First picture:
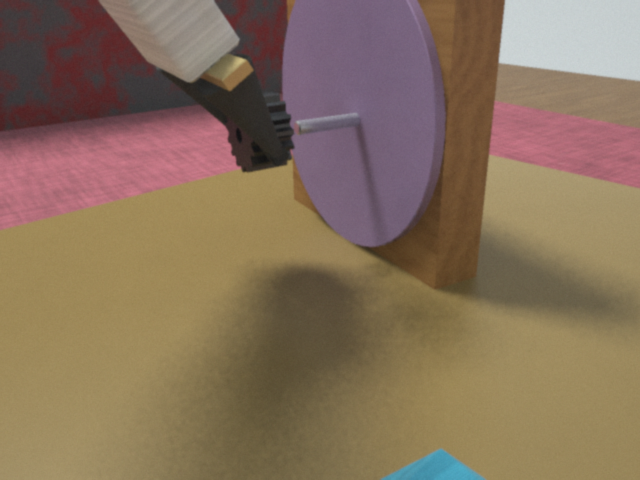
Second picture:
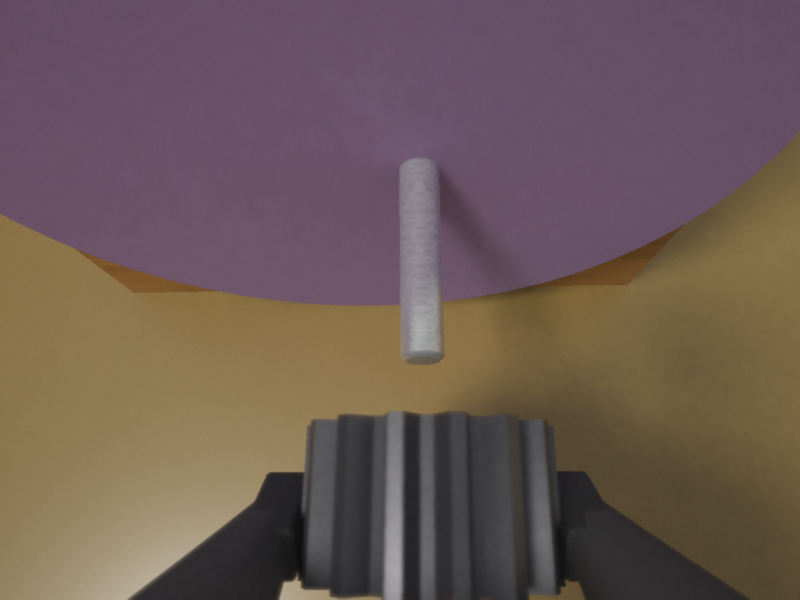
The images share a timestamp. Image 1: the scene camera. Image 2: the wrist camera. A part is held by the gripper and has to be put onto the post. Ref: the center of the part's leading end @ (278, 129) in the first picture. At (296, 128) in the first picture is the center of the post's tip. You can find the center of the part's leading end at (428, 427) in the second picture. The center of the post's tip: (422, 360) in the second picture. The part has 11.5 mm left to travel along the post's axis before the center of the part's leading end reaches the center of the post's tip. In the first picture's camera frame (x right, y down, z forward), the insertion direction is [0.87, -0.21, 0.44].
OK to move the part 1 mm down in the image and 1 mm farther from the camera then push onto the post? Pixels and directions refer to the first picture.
Yes. It's already straight, so go ahead.
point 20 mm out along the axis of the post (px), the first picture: (263, 133)
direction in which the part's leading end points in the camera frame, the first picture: [0.88, -0.23, 0.42]
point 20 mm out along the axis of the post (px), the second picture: (424, 482)
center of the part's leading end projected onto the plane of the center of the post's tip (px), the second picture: (427, 359)
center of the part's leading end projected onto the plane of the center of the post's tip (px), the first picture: (297, 126)
